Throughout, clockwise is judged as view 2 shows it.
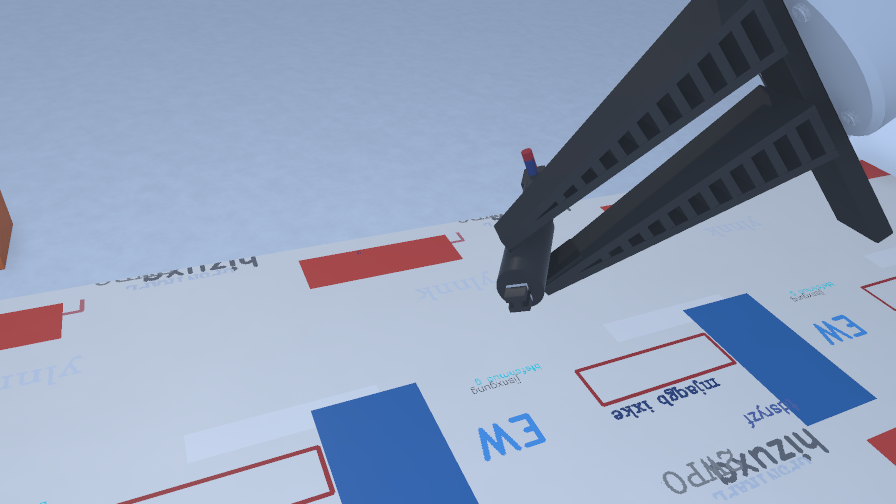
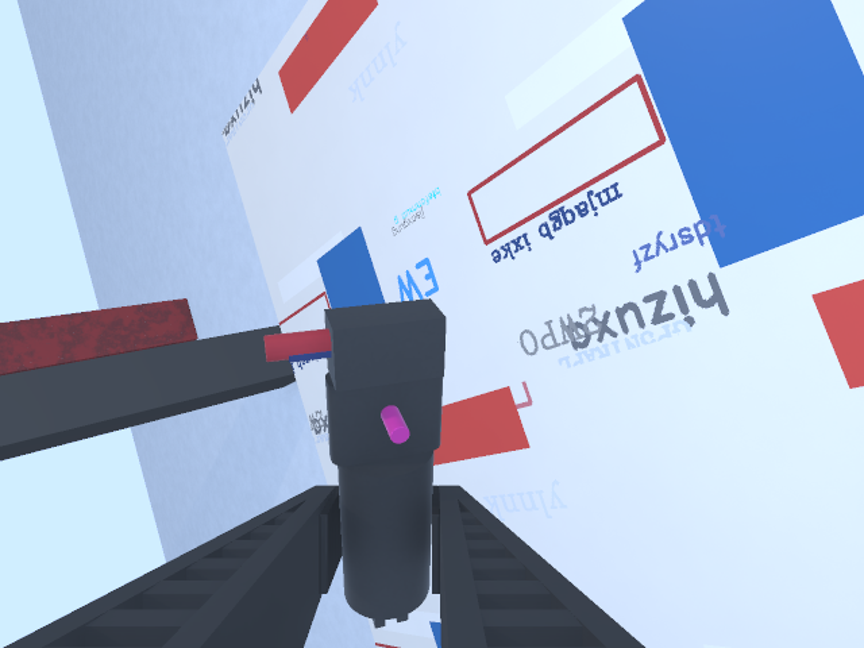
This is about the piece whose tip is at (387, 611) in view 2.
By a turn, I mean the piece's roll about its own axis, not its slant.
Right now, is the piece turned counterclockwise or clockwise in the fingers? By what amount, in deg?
counterclockwise, 18°

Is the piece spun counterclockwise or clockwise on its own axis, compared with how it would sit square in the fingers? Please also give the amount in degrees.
counterclockwise, 18°
